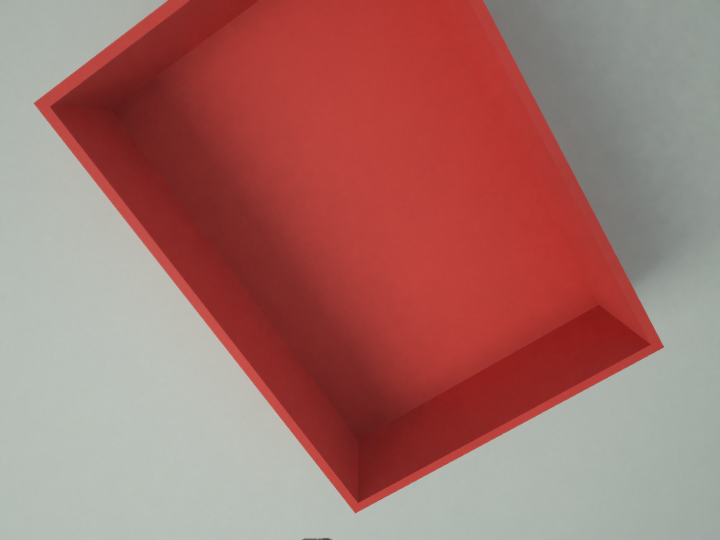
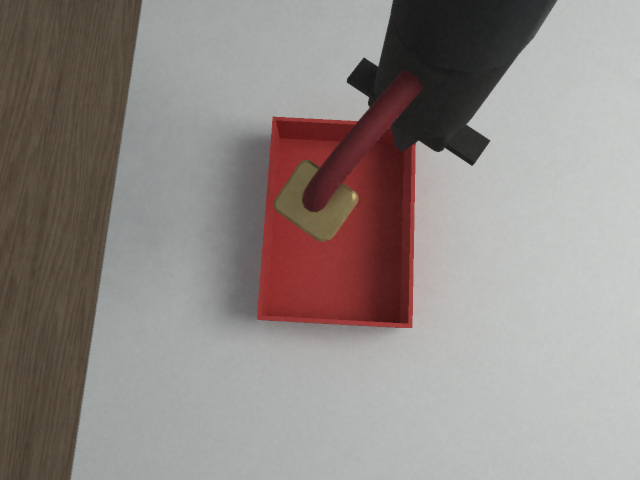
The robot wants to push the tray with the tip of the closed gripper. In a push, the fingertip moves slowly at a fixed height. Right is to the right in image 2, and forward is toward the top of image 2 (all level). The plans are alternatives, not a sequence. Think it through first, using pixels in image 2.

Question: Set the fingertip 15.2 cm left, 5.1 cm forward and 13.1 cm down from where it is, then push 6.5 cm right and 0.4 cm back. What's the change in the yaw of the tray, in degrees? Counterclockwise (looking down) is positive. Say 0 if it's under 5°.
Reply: Center of mass: [338, 225]
Path: [242, 148] to [300, 152]
Looking along the push, its line passes 8.3 cm left of the center of mass.
Pushing on the left turns it clockwise.
Answer: -14

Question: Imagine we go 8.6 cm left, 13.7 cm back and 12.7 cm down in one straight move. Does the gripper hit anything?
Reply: Path of the gripper's tip: [400, 147] to [299, 319]
Height above the table: 13.7 cm to 1.0 cm
After 19.0 cm, a finger hits the tray at [307, 318].
Answer: Yes.

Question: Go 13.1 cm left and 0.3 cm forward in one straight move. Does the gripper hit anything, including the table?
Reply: Path of the gripper's tip: [400, 147] to [241, 143]
Height above the table: 13.7 cm to 13.7 cm
Nothing is in the way.
Answer: No
